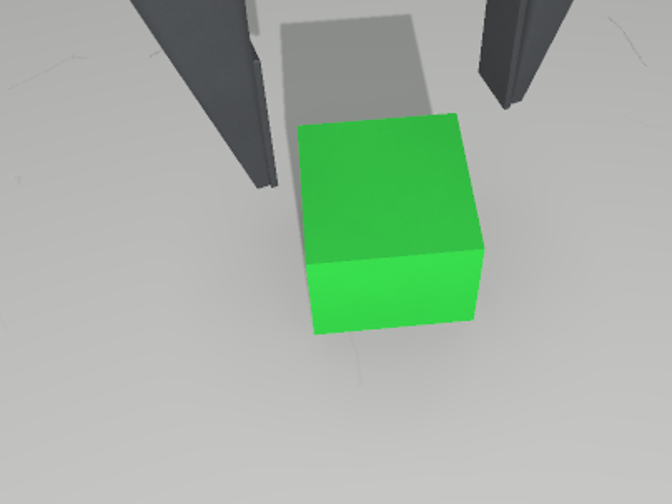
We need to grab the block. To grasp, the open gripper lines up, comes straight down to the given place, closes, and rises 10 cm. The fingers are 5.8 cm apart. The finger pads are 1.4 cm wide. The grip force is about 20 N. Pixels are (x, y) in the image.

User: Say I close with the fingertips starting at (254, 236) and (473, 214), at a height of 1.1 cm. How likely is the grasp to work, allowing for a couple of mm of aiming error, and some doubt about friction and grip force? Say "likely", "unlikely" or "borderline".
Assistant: likely
